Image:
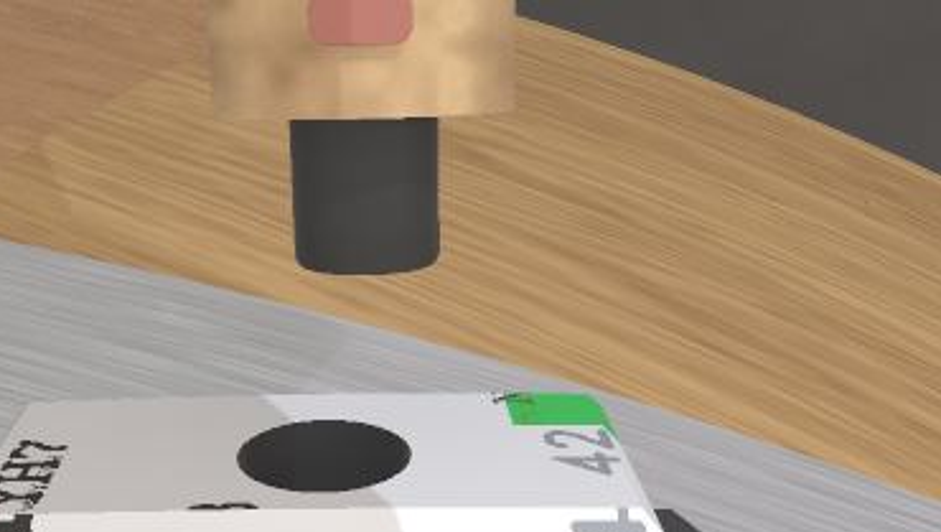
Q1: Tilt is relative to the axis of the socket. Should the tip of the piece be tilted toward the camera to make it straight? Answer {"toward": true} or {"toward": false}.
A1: {"toward": false}
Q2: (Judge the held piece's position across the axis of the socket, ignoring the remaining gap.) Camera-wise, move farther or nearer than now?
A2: Nearer
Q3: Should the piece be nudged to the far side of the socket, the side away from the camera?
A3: No
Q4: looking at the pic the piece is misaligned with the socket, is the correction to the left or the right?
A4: to the left
